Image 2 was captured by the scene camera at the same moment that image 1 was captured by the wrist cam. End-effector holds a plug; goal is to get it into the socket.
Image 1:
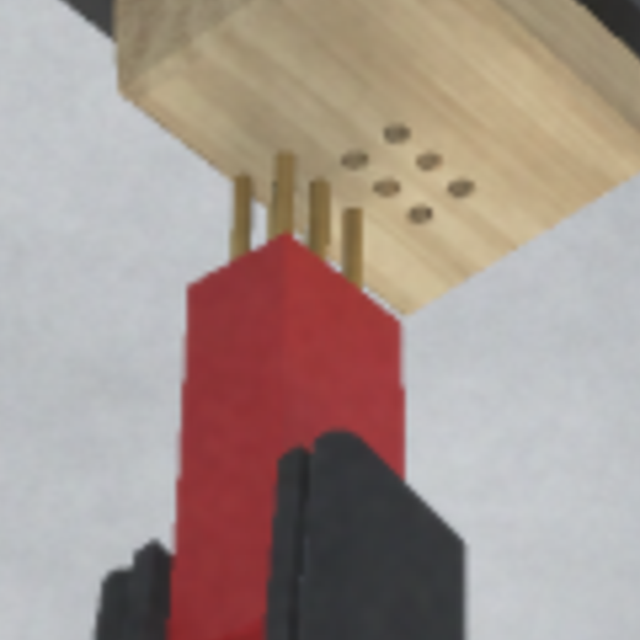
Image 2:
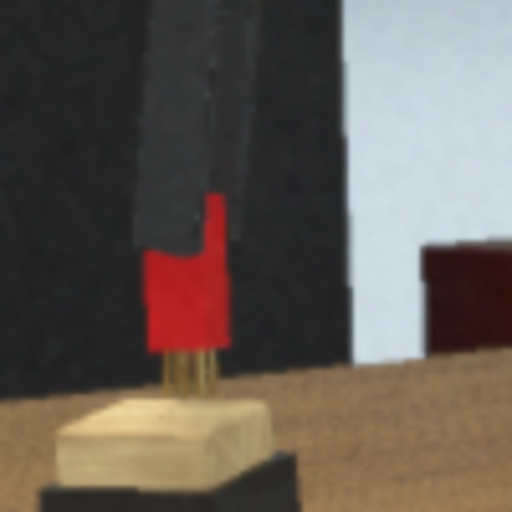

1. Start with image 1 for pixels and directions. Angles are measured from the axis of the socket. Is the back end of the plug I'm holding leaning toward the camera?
No.

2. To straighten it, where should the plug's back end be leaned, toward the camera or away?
It should be leaned toward the camera.

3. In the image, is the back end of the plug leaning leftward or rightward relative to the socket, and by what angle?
Leftward, 5°

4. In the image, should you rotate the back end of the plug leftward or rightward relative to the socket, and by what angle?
Rightward, 5°

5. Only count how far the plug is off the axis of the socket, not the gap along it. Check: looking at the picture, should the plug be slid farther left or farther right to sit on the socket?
Farther right

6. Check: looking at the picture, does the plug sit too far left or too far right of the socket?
Too far left

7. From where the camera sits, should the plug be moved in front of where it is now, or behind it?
behind
